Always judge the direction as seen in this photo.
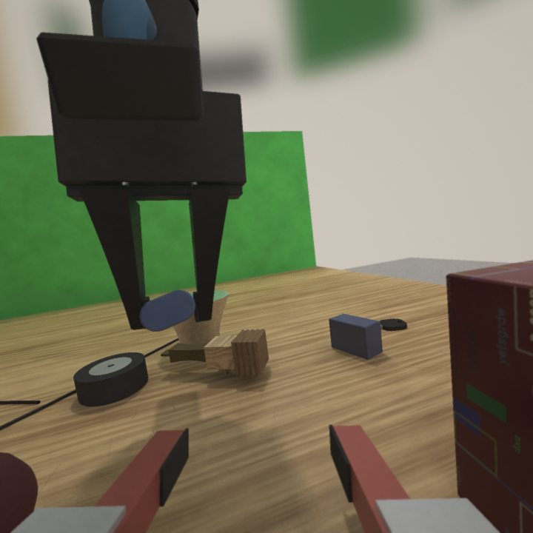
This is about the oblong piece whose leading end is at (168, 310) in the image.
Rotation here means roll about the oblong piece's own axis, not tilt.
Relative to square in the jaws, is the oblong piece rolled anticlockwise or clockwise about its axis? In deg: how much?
Anticlockwise, 17°
